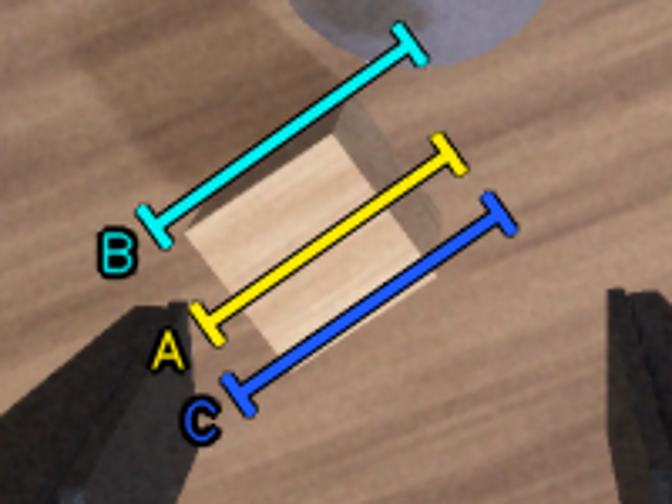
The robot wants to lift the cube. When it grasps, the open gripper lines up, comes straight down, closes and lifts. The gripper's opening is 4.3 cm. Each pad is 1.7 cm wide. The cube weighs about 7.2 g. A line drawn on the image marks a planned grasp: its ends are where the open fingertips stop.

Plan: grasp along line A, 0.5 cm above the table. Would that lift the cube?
Yes.
